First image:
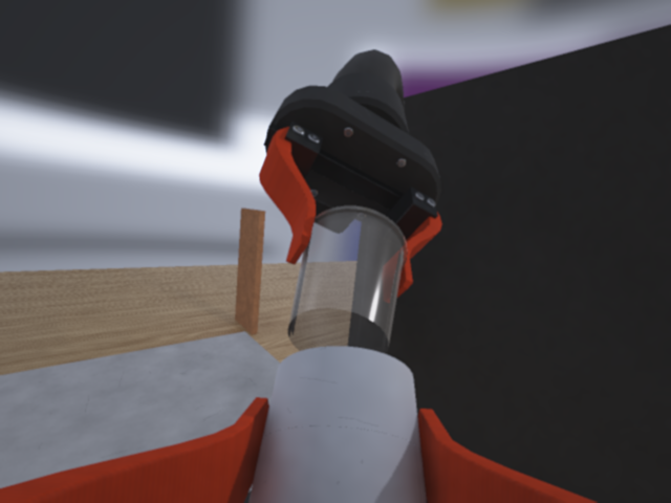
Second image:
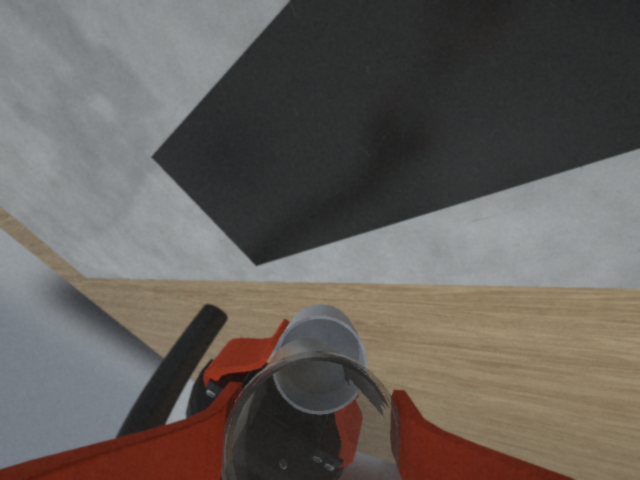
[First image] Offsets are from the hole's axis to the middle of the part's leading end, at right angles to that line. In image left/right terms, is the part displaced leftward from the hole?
Yes
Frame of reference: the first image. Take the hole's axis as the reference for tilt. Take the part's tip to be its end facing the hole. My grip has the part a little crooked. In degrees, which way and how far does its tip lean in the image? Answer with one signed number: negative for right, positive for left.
5°
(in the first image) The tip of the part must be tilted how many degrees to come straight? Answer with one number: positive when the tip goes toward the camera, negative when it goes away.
-3°
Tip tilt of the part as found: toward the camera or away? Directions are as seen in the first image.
As found, the tip is tilted 3° toward the camera.
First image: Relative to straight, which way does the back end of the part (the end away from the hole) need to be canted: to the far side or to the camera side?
Camera side
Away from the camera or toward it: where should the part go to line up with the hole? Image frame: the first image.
Away from it
